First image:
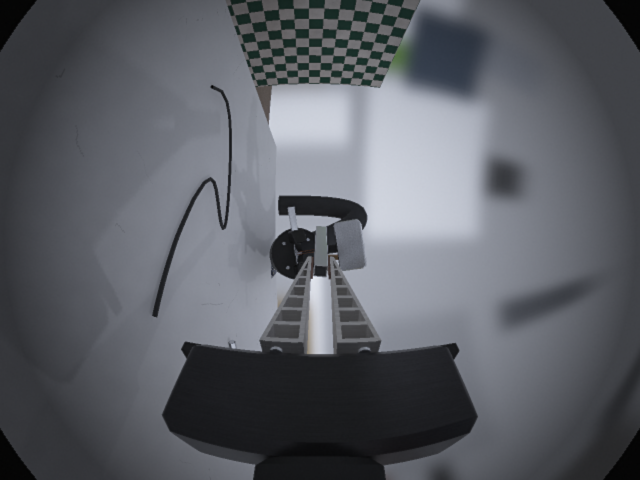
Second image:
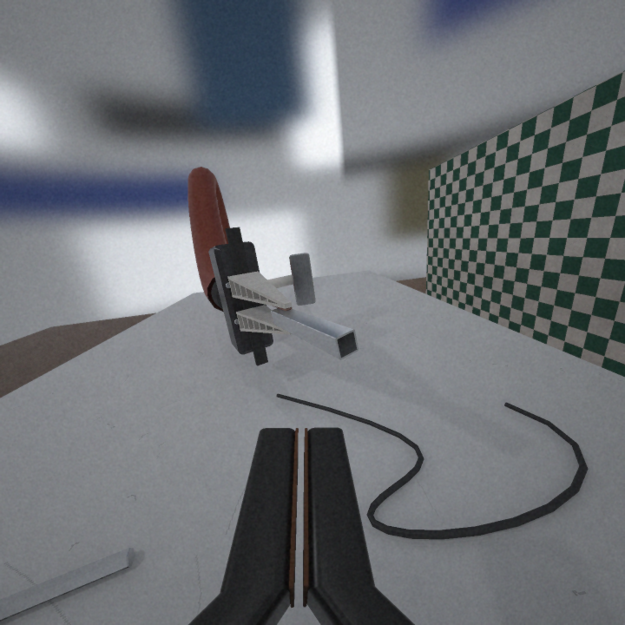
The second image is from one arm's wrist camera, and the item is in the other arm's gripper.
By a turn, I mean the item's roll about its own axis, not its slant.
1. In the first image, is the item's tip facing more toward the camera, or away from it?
away
